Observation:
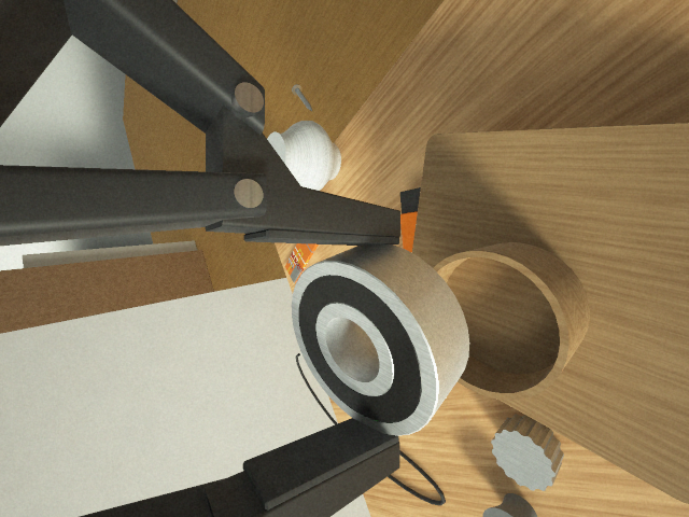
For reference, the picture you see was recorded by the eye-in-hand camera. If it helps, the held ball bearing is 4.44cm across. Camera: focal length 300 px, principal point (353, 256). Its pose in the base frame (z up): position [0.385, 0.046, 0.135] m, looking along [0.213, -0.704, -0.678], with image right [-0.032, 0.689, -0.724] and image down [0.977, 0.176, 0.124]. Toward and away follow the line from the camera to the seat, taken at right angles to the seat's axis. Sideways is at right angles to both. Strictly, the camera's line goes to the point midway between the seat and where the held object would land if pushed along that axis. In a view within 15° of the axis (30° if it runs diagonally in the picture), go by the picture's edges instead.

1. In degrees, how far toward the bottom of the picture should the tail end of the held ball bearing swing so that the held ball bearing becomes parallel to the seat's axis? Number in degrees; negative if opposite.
-10
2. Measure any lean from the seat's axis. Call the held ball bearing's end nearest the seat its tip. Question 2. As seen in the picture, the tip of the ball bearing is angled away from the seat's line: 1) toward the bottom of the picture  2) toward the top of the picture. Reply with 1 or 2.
2
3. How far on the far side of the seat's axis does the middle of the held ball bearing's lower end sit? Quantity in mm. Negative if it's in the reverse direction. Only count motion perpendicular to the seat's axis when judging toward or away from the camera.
3.3
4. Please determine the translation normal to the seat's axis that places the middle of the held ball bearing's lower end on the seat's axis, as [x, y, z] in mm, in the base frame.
[7.4, 11.0, 0.0]
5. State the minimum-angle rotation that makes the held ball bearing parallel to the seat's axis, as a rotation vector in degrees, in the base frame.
[6, -9, 0]
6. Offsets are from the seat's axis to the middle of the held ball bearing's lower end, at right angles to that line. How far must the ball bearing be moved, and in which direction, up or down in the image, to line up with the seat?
12.9 mm down
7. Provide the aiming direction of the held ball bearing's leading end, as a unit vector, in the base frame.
[-0.15, -0.10, -0.98]
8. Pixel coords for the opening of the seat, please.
(479, 324)
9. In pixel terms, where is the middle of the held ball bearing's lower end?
(388, 320)
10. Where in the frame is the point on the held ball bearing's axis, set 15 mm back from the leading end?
(352, 348)
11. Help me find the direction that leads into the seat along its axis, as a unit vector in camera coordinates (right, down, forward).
[0.72, -0.12, 0.68]
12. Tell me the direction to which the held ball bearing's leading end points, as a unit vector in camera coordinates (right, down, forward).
[0.65, -0.29, 0.70]
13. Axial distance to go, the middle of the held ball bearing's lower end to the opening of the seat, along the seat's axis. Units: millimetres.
34.1 mm
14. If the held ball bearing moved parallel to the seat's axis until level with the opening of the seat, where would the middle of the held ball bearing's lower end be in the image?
(451, 294)
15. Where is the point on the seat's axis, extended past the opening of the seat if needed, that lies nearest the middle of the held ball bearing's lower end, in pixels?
(420, 362)
